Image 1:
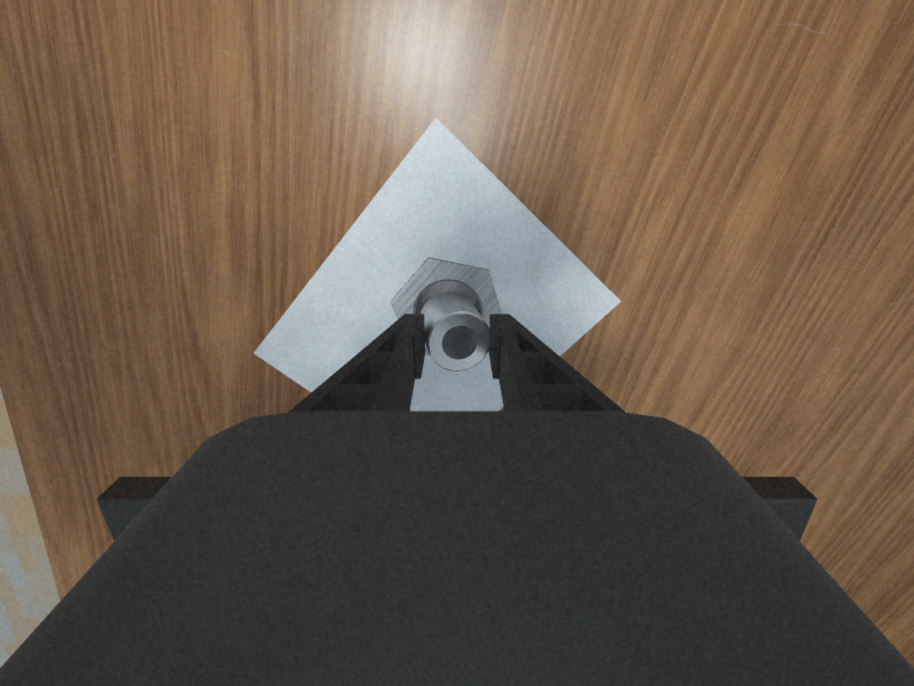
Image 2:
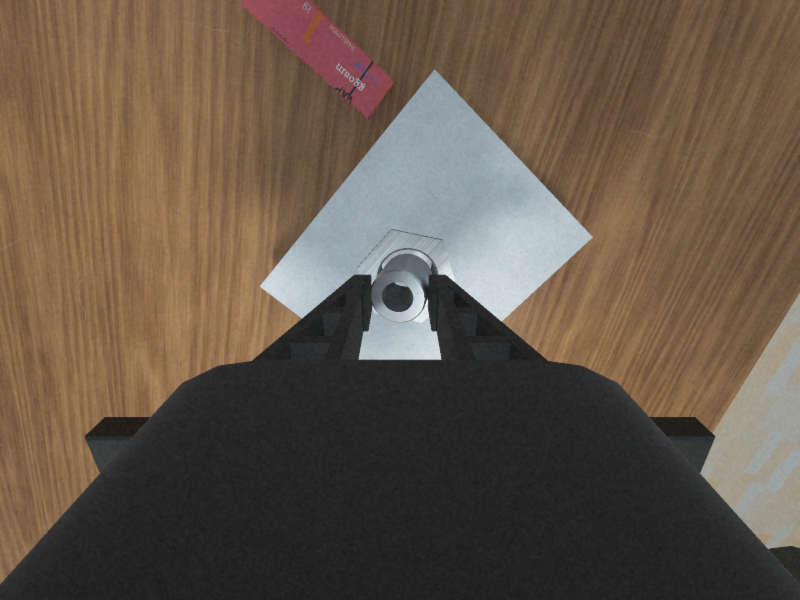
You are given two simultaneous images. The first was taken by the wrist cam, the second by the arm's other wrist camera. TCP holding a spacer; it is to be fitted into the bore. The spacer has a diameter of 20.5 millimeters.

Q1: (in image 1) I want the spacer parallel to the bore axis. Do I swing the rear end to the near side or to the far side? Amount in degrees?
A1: Far side, 2.4°
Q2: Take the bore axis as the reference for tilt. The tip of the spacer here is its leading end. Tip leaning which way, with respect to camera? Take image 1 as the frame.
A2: Away from the camera.
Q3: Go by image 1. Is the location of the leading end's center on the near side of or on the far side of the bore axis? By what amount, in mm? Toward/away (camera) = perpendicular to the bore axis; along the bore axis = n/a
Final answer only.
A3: Far side, 1.1 mm
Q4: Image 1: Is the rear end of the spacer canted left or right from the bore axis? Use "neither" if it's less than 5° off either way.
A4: Right
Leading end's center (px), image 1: (448, 319)
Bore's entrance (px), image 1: (448, 313)
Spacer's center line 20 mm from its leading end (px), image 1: (459, 341)
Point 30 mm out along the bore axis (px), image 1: (446, 350)
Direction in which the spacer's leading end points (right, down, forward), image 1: [-0.19, -0.39, 0.90]
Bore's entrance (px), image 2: (407, 278)
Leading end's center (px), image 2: (407, 278)
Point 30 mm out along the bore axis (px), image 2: (409, 304)
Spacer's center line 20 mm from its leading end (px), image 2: (398, 296)
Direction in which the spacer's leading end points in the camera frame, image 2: [0.19, -0.38, 0.91]
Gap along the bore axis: 3.1 mm
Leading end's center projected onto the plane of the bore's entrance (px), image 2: (407, 275)
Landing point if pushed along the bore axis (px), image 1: (448, 316)
